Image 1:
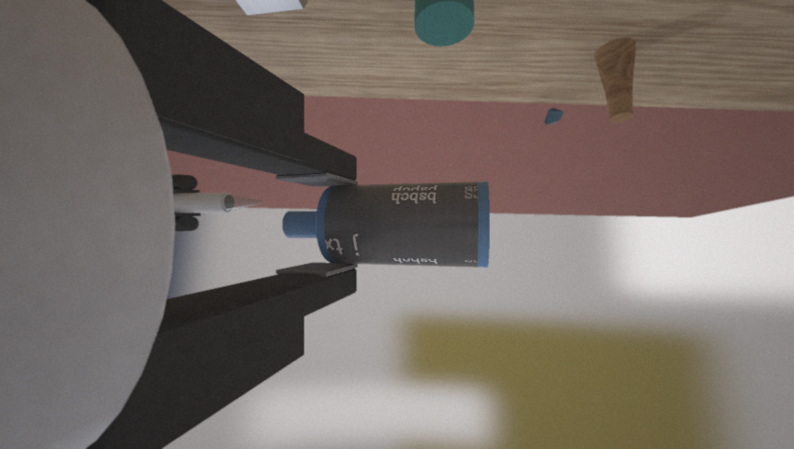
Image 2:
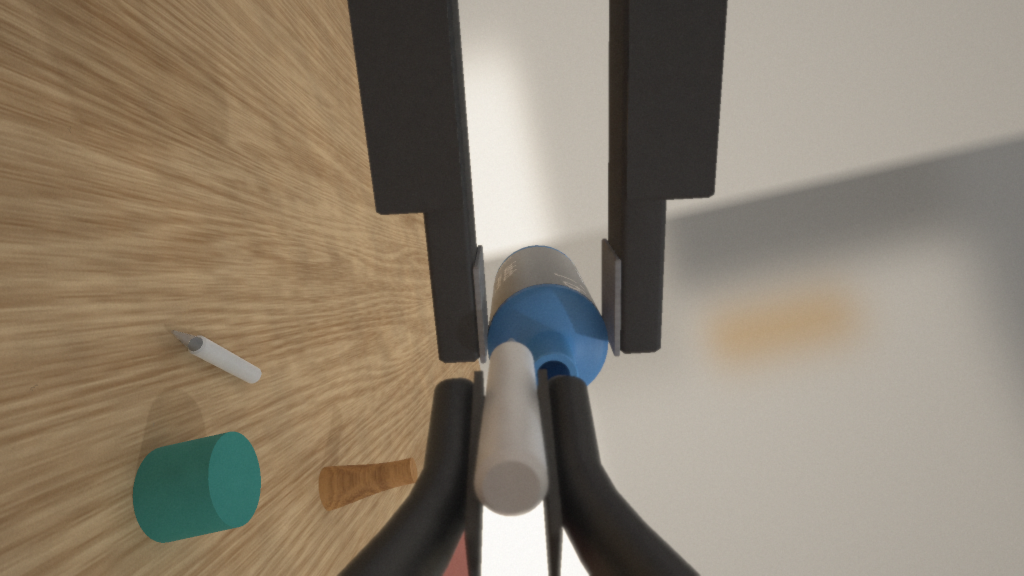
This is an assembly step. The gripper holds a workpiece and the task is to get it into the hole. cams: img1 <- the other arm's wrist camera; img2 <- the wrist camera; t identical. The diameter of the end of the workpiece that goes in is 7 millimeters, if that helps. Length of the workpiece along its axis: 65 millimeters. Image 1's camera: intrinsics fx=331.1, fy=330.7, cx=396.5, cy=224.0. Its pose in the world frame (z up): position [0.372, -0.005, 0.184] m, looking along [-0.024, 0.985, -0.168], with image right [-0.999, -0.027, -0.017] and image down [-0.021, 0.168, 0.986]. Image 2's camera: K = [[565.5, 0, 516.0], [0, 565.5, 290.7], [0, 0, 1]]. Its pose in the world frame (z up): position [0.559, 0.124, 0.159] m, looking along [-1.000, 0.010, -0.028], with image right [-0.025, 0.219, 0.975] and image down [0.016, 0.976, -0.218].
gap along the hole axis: 6 mm
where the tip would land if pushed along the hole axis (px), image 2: x=511, y=332
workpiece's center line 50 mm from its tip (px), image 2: x=511, y=433

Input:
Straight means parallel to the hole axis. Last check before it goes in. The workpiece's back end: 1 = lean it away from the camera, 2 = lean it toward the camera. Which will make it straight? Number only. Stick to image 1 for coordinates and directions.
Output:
1
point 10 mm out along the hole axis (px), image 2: x=556, y=393
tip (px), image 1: x=262, y=202
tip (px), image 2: x=511, y=340
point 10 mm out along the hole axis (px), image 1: x=269, y=224
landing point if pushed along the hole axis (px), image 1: x=274, y=201
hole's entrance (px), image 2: x=553, y=376
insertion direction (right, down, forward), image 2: [-0.01, -0.25, 0.97]

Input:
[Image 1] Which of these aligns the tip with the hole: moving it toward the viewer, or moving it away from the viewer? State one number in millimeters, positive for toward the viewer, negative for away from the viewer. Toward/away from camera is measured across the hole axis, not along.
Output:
-12

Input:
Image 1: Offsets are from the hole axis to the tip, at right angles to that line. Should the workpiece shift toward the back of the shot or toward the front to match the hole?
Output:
Toward the back
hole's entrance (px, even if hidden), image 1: x=289, y=224

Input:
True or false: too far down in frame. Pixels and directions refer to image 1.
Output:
False

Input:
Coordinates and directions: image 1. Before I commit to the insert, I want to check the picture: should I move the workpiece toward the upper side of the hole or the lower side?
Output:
Move it toward the lower side in the picture.
